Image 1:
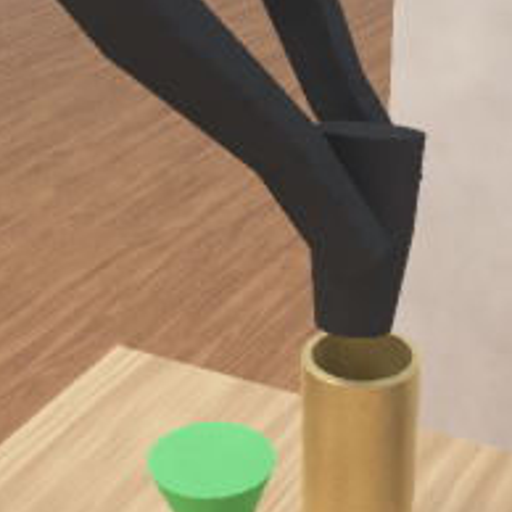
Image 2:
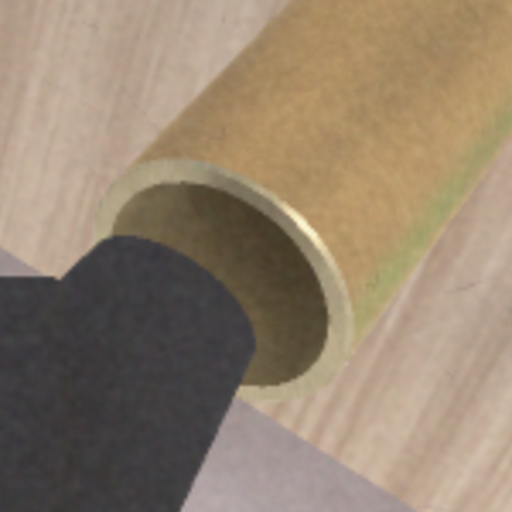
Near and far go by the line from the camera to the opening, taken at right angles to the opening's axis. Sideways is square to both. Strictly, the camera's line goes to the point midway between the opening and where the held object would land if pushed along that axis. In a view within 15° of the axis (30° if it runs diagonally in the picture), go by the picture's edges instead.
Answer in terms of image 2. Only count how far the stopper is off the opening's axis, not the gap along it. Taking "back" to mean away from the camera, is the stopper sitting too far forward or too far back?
too far forward
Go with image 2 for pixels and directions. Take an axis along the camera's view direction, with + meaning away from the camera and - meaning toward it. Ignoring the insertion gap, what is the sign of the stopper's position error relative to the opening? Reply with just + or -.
-
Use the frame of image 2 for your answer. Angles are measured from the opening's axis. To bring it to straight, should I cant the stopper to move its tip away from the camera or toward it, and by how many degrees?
Tip away from the camera, 11°
